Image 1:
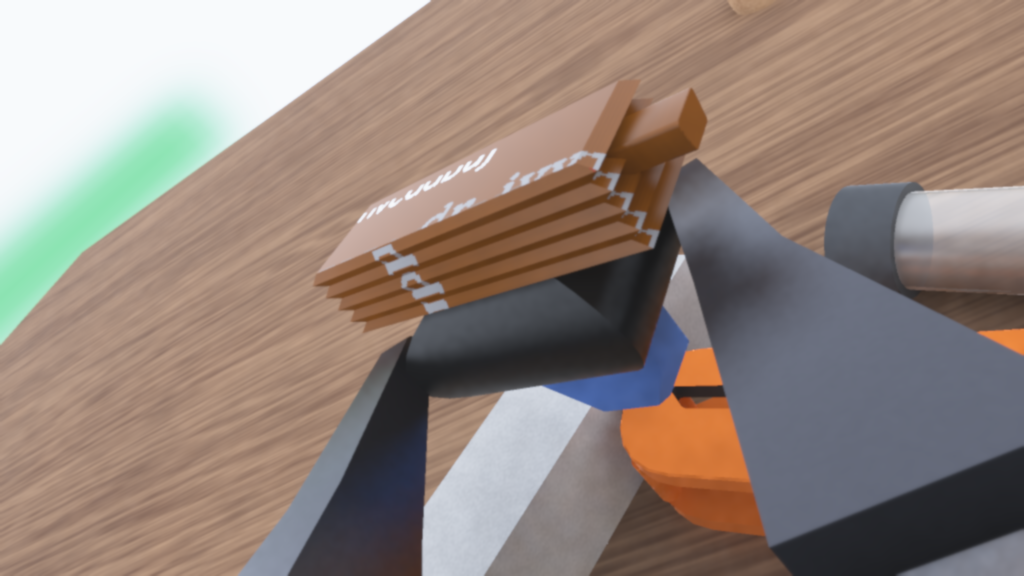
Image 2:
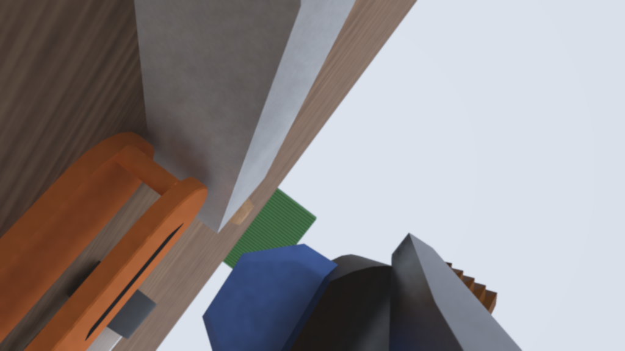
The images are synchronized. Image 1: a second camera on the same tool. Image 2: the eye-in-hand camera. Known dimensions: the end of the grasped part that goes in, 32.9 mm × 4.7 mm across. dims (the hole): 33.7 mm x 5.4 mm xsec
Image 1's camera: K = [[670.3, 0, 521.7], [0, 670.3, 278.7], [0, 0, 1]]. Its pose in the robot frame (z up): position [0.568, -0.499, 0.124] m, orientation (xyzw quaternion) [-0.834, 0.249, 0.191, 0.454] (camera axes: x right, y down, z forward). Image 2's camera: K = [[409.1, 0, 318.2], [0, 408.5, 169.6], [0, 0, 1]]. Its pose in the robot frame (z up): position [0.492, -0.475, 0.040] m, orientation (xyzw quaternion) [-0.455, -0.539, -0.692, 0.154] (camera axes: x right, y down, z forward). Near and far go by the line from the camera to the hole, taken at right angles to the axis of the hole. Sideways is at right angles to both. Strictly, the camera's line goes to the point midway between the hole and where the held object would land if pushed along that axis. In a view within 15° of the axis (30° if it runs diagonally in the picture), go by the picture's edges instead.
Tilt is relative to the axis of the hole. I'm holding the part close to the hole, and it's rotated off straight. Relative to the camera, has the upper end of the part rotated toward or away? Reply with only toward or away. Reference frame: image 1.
away
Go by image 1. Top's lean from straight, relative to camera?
5.6° away from the camera.
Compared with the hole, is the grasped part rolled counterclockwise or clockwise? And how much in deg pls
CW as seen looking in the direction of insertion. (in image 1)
counterclockwise, 3.2°
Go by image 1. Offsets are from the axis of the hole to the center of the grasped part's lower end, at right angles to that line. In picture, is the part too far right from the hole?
No
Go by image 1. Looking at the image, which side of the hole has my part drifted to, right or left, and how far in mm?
Left, 18 mm
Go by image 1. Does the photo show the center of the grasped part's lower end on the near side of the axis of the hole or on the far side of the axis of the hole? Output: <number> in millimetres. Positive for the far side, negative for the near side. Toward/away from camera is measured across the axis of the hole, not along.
-2
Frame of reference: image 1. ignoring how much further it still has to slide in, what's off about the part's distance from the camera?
it's too close
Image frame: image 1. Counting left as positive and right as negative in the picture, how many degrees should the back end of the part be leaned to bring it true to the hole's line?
-1.7°
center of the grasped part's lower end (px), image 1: [631, 403]
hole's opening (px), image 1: [748, 396]
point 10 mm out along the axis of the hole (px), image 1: [727, 364]
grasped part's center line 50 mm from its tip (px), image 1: [450, 191]
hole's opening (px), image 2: [134, 279]
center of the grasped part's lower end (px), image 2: [222, 285]
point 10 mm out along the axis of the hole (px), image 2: [168, 305]
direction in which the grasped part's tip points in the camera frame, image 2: [-0.83, -0.55, -0.08]
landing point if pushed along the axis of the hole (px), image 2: [156, 235]
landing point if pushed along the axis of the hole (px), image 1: [674, 455]
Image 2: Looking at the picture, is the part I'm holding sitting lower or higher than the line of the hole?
higher
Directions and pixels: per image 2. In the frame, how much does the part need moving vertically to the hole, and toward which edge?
10 mm, toward the bottom edge
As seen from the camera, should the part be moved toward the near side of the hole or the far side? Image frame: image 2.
far
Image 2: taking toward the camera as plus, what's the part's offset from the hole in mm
+15 mm
